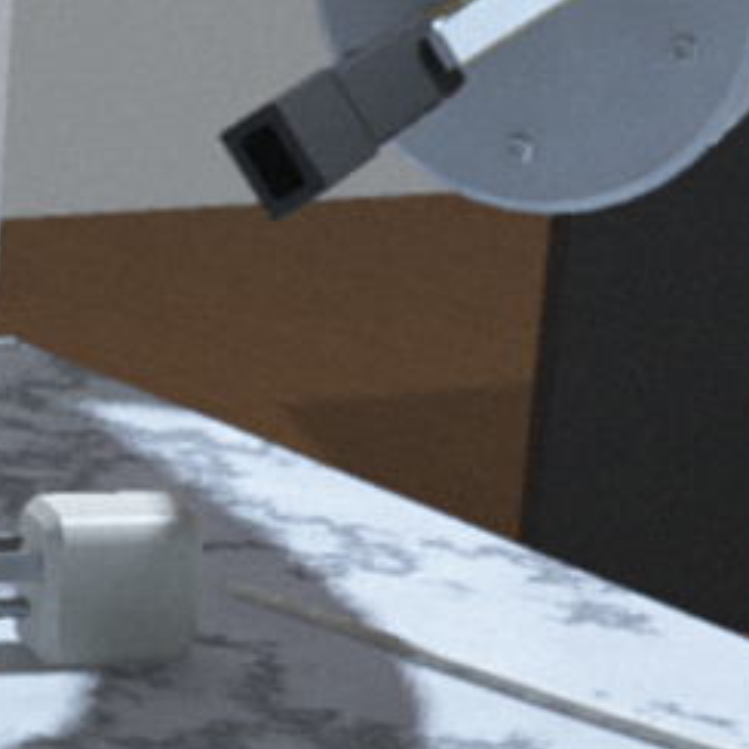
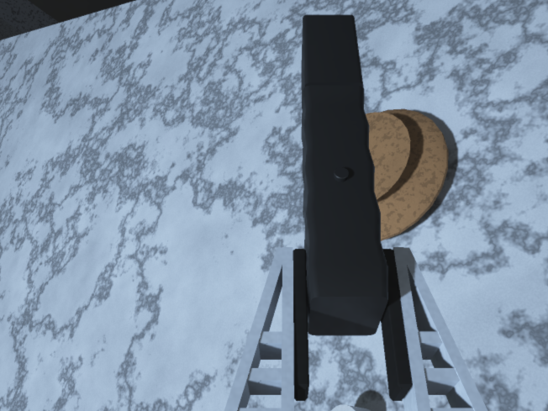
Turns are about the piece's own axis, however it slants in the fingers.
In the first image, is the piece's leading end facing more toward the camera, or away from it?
Toward
